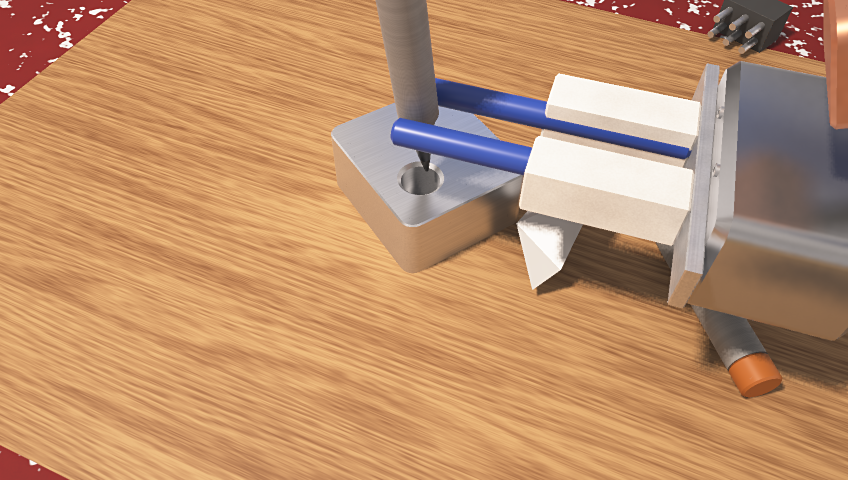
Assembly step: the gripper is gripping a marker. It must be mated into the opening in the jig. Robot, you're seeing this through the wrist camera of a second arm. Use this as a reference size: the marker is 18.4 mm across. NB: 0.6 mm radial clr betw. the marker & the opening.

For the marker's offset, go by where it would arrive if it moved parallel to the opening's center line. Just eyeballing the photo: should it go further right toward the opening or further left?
It should go further left.
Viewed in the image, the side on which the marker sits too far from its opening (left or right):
Right
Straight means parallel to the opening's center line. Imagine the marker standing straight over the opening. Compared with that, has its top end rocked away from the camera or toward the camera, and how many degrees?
Toward the camera, 7 degrees.
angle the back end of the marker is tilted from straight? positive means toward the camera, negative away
+7°
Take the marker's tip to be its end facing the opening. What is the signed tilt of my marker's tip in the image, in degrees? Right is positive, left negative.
6°
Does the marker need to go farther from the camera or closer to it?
Closer to the camera, by 2.8 mm.
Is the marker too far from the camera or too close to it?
Too far from the camera, by 2.8 mm.
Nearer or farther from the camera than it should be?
farther
